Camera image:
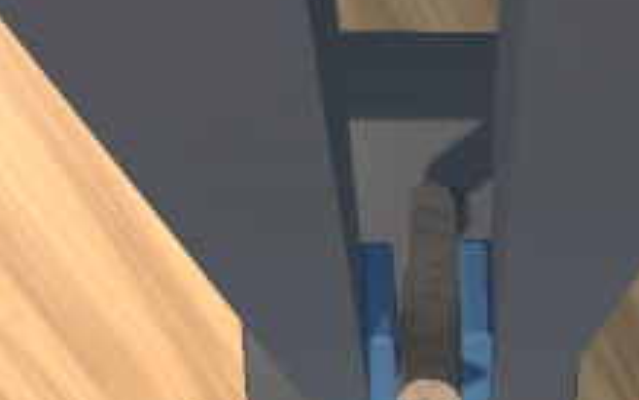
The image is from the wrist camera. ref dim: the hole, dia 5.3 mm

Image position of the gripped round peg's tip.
[430, 207]
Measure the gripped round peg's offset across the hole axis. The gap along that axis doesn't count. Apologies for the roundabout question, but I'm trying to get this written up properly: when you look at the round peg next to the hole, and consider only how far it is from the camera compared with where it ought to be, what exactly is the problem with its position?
It's too close to the camera
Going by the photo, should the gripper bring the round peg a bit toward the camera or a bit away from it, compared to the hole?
A bit away from the camera, 2.4 mm.
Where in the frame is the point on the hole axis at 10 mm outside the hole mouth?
[442, 257]
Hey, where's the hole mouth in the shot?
[441, 214]
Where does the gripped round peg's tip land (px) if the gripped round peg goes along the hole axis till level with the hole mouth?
[430, 189]
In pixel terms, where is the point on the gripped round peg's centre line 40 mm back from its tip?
[429, 382]
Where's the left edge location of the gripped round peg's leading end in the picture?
[405, 208]
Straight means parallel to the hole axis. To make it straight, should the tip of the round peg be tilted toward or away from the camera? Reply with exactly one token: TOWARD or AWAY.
TOWARD
